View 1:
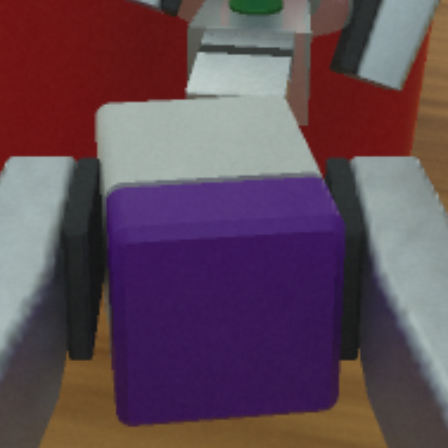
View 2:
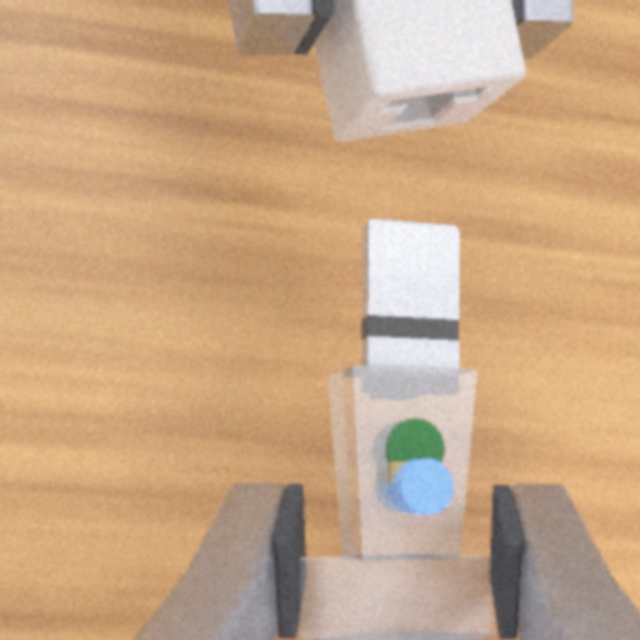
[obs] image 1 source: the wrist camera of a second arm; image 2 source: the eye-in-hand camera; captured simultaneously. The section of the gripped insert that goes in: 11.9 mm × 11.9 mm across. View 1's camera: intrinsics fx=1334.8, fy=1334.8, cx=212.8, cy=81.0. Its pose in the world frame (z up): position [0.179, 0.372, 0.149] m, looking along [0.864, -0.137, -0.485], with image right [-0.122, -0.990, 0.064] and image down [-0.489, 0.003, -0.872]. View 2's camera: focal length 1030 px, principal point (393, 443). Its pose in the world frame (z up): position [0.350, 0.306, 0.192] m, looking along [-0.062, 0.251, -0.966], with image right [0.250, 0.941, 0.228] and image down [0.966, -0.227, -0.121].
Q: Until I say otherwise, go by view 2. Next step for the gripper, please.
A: Tilt the gripped insert's rear end 12° right and 8° farther from the camera, pivoting on its tip. Shift the gripped insert 6.8 mm right and 1.1 mm farther from the camera. Then slide it straight in.
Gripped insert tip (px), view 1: (234, 138)
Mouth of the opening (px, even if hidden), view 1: (193, 185)
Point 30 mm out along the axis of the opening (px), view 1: (166, 84)
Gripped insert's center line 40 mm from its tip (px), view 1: (261, 18)
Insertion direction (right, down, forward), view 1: [0.13, 0.37, -0.92]
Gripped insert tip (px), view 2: (400, 233)
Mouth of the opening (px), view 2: (426, 110)
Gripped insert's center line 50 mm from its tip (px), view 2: (399, 614)
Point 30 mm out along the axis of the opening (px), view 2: (474, 333)
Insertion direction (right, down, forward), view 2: [-0.22, -0.97, -0.07]
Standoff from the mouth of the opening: 14.9 mm
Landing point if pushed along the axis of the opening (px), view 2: (375, 120)
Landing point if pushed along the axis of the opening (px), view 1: (253, 193)
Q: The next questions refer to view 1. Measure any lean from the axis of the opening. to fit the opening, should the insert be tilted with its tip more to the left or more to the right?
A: right
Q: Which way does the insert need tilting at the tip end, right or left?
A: Right
